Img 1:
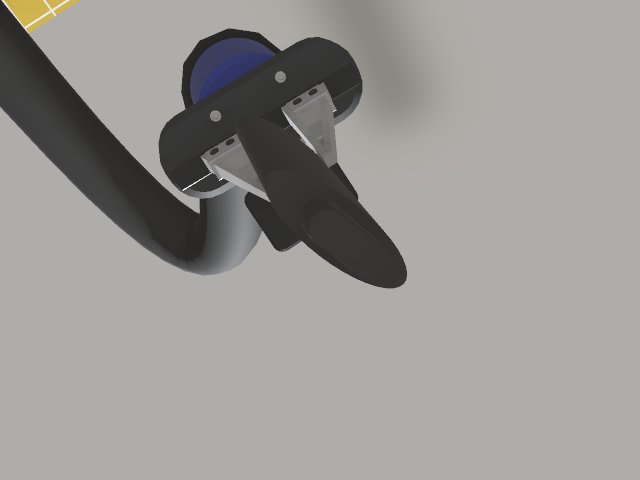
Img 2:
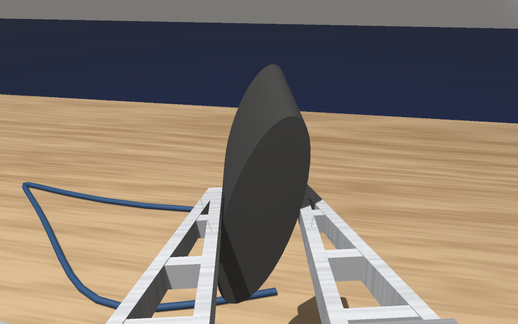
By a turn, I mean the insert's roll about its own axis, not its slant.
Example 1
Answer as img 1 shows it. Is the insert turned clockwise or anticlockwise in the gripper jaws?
anticlockwise

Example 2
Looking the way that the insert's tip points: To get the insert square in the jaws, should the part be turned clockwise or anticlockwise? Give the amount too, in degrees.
anticlockwise, 19°

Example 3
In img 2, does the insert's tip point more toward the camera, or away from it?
away
